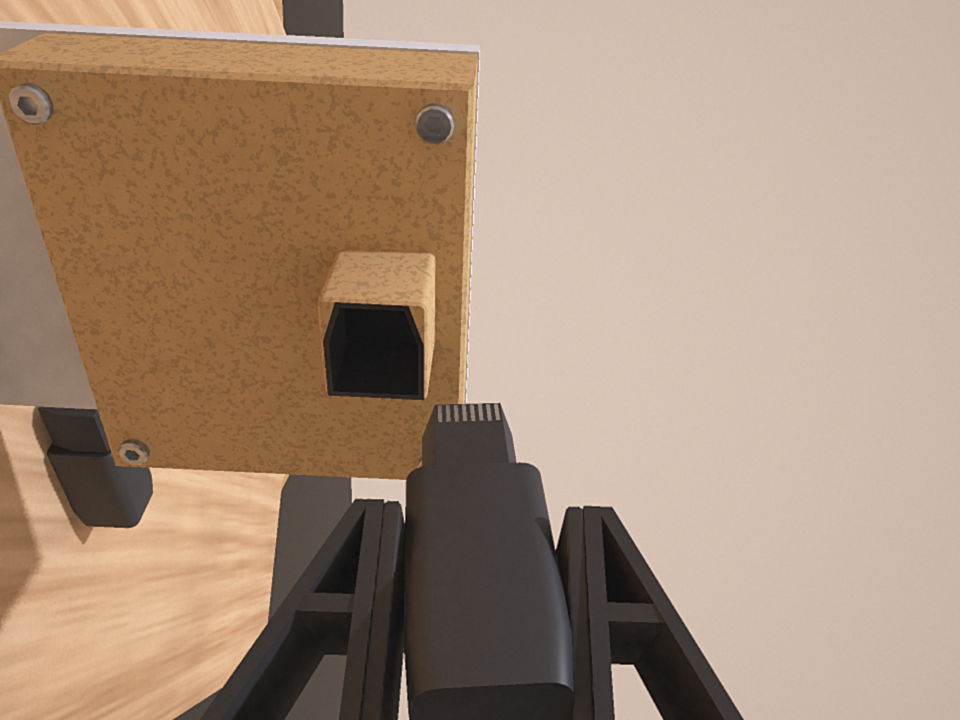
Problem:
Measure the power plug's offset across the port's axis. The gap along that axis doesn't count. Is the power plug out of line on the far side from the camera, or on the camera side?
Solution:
On the far side from the camera, 4.2 mm.
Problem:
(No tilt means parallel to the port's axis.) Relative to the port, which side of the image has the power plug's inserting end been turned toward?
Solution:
Left
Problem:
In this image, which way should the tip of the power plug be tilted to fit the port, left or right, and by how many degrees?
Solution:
Right, 6 degrees
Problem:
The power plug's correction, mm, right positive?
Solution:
-15.4 mm
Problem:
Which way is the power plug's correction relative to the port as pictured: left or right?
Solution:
Left
